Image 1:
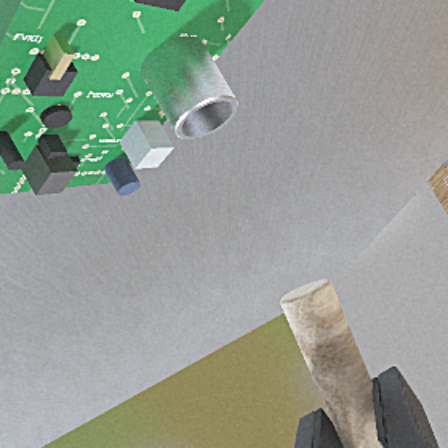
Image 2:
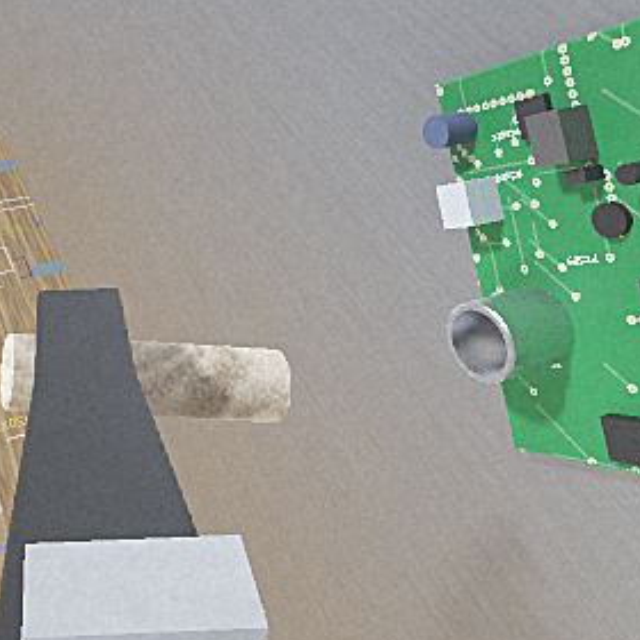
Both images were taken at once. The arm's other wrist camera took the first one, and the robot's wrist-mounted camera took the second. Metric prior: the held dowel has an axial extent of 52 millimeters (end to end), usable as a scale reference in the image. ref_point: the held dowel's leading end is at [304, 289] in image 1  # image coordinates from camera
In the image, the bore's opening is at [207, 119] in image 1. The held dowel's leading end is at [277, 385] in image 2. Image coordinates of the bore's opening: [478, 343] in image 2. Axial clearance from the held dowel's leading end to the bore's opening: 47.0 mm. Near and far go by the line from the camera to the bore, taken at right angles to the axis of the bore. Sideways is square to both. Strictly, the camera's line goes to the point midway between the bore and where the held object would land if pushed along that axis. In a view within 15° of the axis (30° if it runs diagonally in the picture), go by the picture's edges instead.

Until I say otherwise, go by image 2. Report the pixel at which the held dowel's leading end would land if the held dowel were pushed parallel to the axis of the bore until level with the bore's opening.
[467, 331]

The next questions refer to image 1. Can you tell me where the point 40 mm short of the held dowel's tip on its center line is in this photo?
[364, 429]

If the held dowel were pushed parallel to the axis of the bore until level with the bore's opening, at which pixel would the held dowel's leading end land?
[209, 125]

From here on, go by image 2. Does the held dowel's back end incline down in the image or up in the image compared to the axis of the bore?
Up

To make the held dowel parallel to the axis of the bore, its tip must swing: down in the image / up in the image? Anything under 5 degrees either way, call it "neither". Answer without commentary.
Up

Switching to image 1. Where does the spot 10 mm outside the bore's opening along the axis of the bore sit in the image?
[228, 154]

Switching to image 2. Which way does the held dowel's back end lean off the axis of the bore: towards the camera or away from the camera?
Away

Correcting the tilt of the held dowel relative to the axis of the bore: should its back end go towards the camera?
Yes

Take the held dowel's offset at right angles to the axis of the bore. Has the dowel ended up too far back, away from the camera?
Yes

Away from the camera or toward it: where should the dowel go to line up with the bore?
Toward it

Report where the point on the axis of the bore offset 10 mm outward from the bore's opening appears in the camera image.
[440, 353]

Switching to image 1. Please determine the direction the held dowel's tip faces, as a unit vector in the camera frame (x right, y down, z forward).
[-0.37, -0.90, -0.23]

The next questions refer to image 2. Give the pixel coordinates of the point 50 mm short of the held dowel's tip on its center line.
[15, 371]

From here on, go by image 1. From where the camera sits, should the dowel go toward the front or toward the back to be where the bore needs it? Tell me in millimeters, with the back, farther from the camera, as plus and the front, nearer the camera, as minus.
-3 mm
